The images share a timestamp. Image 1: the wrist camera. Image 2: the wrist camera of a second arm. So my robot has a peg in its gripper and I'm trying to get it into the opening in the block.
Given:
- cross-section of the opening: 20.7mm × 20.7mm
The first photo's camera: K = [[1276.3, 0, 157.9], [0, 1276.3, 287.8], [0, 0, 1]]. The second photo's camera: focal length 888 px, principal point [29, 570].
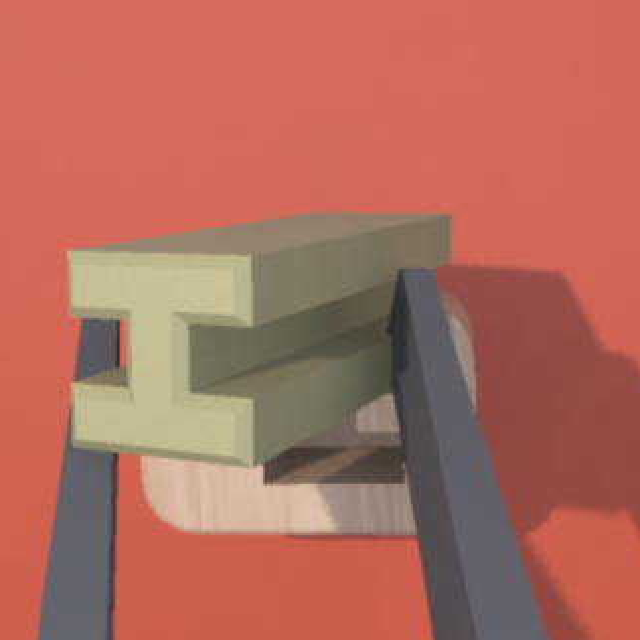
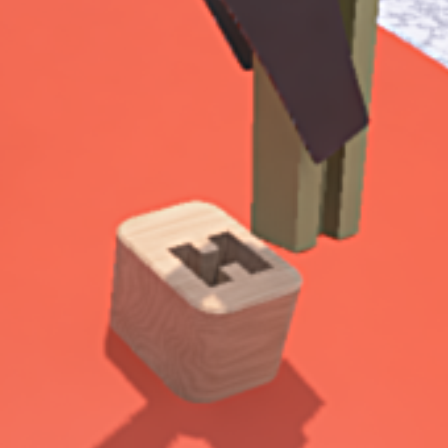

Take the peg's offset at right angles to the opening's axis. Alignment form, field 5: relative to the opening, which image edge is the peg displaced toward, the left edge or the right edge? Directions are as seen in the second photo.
Right edge

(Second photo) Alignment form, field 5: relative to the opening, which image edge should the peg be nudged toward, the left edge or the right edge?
Left edge

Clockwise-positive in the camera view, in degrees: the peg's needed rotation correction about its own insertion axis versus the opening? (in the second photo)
-3°

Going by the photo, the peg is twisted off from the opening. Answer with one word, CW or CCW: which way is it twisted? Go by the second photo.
CW

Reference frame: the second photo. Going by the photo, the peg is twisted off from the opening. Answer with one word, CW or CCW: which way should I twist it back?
CCW

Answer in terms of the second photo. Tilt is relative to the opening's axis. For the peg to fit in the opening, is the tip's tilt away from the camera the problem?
No

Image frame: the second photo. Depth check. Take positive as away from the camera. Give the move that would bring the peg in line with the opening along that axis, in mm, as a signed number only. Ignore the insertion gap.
-7

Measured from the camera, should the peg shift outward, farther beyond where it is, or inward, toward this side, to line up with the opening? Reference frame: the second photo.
Inward

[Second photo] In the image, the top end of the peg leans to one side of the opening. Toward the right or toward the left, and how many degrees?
Toward the left, 11°

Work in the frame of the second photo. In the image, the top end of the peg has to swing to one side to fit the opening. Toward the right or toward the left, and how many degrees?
Toward the right, 11°
